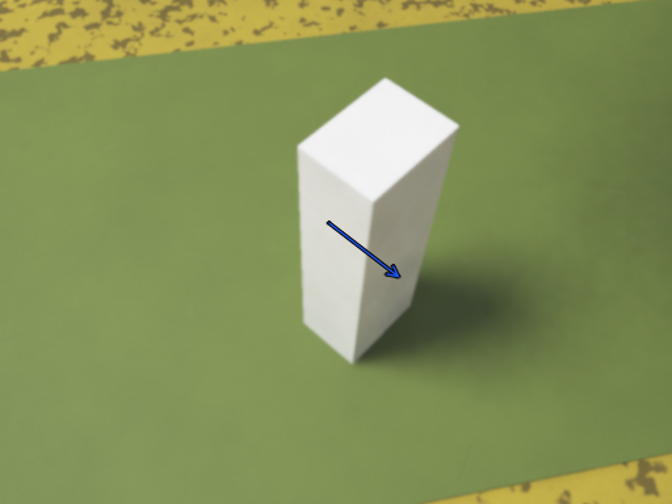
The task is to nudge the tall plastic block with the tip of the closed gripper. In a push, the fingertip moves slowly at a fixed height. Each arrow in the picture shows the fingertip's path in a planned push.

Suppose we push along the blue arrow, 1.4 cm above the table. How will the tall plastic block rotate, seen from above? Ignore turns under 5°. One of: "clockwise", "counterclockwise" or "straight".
clockwise
